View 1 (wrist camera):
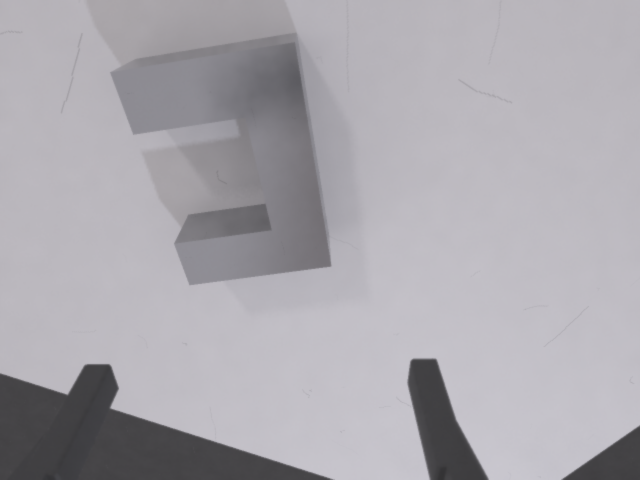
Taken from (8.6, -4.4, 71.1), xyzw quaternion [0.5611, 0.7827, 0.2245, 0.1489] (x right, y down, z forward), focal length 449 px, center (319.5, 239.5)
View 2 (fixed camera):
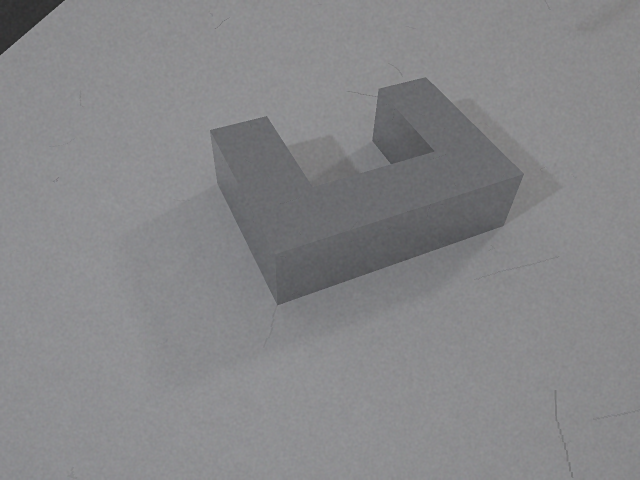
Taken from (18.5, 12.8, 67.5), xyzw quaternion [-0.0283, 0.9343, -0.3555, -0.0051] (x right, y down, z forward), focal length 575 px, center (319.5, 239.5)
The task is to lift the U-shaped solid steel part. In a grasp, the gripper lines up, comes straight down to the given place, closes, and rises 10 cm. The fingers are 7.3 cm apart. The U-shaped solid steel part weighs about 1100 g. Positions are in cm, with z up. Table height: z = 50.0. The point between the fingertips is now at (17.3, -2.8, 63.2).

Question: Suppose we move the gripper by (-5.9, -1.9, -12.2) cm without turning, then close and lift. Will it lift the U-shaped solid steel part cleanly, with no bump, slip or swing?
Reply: No.
